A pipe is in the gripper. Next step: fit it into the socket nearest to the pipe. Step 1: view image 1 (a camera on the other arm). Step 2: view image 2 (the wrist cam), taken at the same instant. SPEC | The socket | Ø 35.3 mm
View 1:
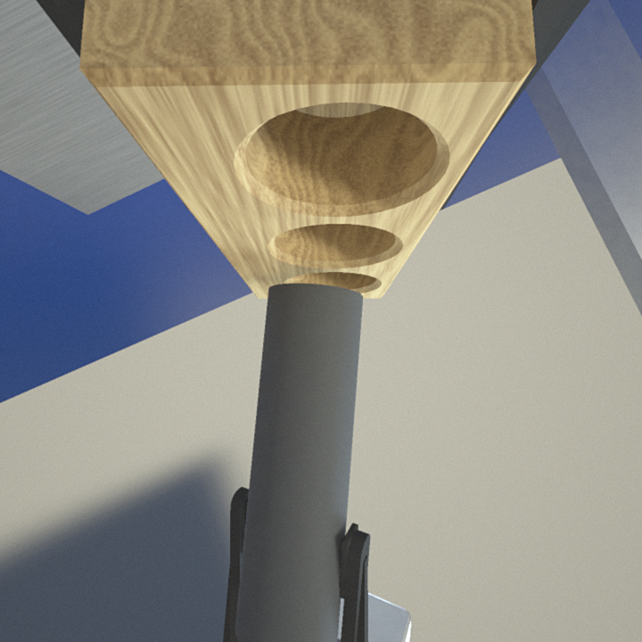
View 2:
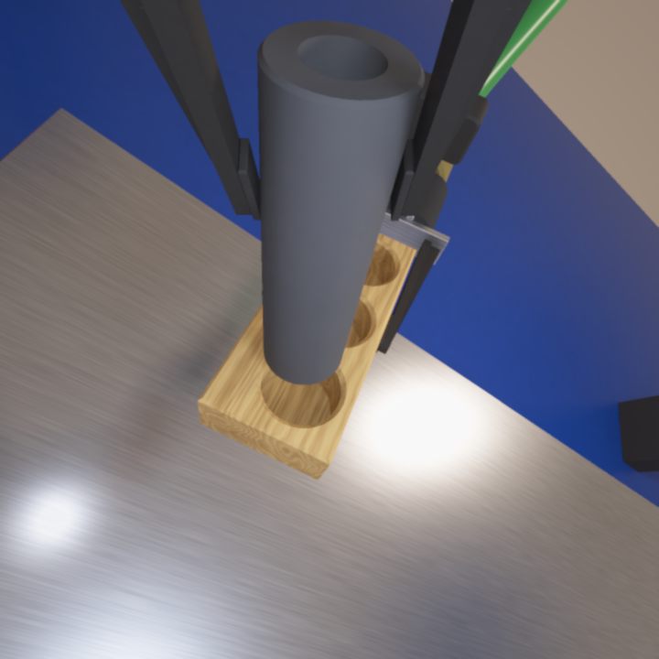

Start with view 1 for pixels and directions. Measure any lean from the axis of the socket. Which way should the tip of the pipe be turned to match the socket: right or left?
Left
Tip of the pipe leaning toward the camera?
Yes
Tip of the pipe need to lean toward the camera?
No
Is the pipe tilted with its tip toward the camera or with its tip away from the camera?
It's tilted 2.0° with its tip toward the camera.
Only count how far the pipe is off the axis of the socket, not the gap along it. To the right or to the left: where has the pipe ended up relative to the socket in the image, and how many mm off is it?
To the left, 6.2 mm
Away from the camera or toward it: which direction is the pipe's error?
Toward the camera.
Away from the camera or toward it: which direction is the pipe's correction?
Away from the camera.
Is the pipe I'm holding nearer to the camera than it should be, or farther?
It's nearer than it should be.
